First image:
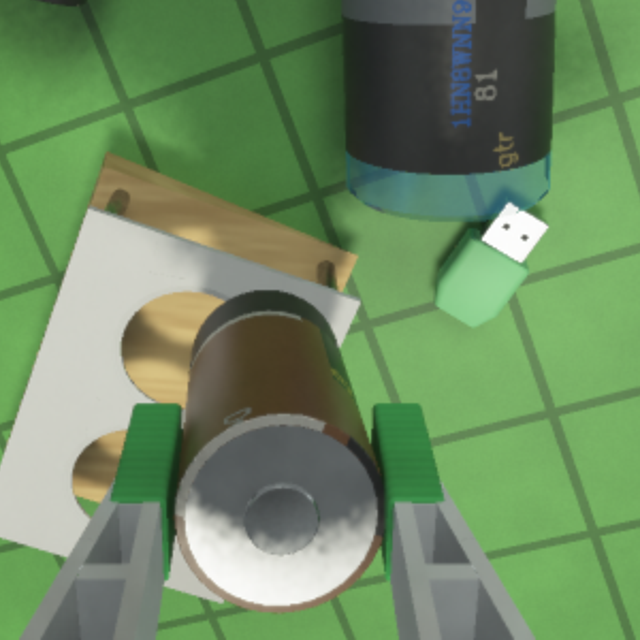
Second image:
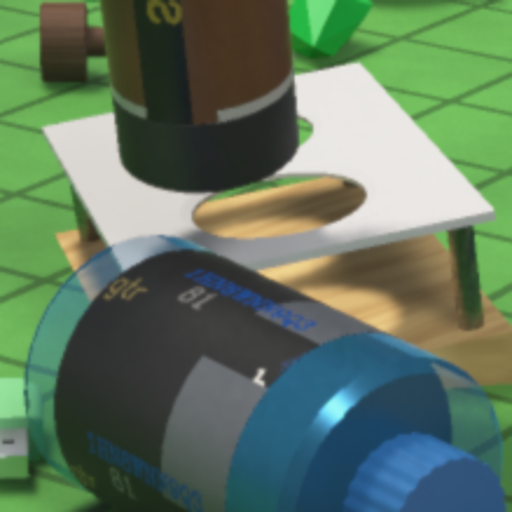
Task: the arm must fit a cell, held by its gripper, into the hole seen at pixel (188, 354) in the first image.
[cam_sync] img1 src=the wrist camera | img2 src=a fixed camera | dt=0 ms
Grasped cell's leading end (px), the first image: [265, 360]
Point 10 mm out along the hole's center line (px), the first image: [184, 378]
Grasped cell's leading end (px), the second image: [209, 148]
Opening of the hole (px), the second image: [278, 199]
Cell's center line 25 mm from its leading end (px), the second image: [196, 23]
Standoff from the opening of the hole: 18.4 mm
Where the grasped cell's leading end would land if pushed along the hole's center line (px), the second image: [224, 243]
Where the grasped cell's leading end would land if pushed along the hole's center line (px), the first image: [266, 318]

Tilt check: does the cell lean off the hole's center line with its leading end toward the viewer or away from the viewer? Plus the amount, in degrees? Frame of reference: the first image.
Away, 10 degrees

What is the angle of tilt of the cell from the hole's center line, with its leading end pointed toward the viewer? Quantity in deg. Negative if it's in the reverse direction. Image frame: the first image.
-10

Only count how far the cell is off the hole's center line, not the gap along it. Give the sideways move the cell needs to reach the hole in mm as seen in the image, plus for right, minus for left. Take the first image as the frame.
-17.9 mm

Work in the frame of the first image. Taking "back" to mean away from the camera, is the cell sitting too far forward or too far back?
too far forward

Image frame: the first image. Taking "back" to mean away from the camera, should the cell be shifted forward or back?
back

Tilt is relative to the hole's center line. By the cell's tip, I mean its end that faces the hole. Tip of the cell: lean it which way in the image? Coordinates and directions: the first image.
Right

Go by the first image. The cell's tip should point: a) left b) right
b

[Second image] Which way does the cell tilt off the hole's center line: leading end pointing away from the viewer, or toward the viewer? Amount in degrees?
Away, 10 degrees

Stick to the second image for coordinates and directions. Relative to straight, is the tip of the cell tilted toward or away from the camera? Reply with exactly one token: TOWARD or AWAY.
AWAY
